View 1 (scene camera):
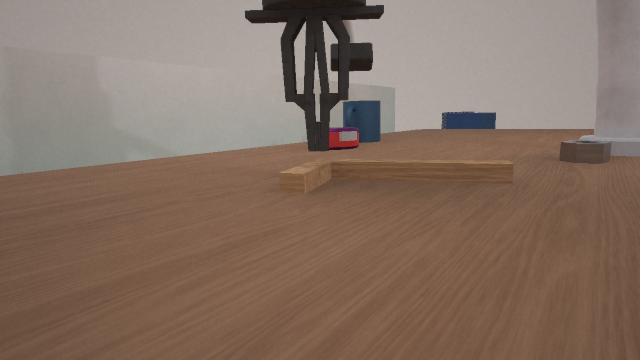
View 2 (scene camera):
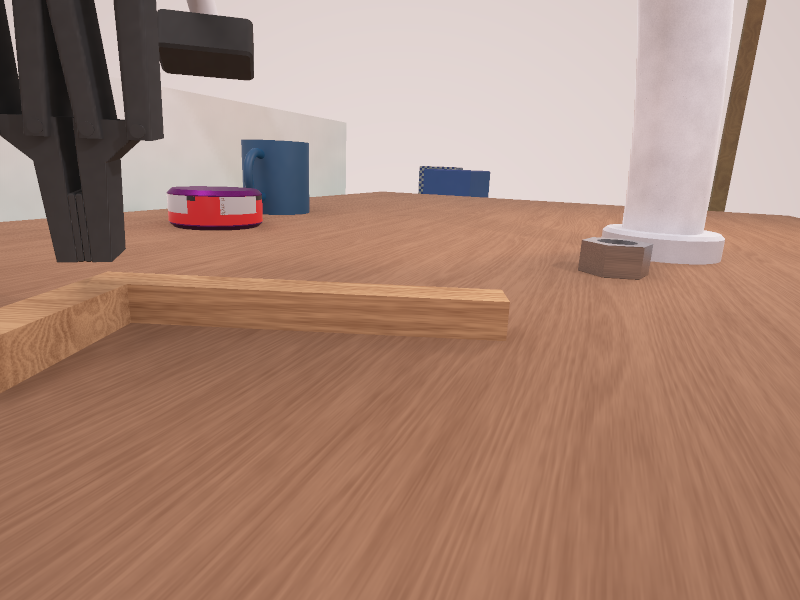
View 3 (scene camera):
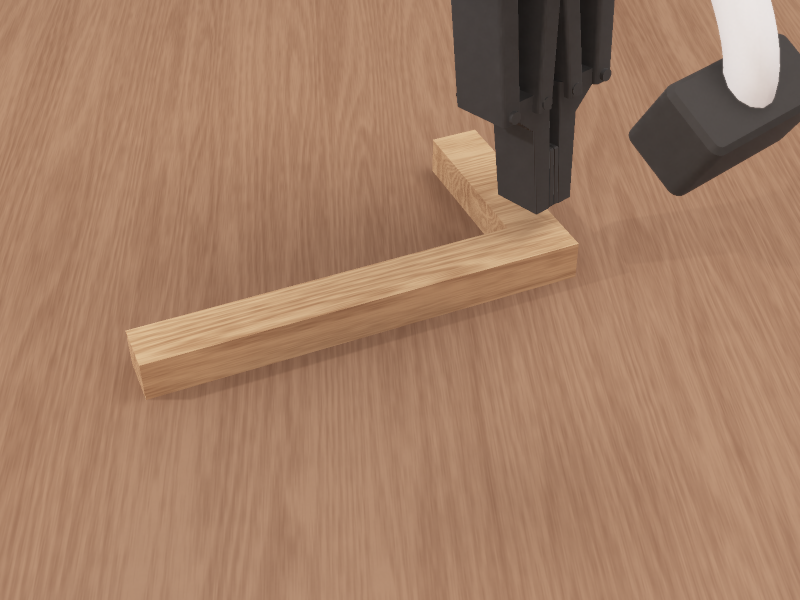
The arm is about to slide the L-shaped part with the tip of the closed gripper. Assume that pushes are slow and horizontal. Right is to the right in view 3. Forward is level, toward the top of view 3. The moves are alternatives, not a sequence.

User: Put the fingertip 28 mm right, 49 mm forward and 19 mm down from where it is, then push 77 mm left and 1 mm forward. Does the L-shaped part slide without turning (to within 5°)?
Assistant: No.

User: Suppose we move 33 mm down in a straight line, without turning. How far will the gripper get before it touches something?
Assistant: About 10 mm

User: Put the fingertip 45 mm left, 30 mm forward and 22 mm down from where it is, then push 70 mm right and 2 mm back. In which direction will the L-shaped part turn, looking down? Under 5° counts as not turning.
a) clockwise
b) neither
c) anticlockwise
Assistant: a

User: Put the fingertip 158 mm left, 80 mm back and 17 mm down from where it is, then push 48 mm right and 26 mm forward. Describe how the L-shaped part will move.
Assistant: It slides along with almost no turn.

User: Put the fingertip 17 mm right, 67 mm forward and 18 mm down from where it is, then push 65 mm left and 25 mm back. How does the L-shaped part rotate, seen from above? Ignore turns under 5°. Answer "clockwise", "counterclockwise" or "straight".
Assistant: counterclockwise

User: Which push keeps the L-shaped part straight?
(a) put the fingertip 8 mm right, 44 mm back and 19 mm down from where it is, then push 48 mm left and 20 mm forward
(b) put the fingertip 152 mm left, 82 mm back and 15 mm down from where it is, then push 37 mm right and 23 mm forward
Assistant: (b)

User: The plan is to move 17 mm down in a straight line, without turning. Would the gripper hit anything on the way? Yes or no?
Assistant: Yes

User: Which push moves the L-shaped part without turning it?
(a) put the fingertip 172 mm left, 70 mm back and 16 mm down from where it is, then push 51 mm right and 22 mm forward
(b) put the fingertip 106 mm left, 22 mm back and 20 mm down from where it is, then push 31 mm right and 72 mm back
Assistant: (a)
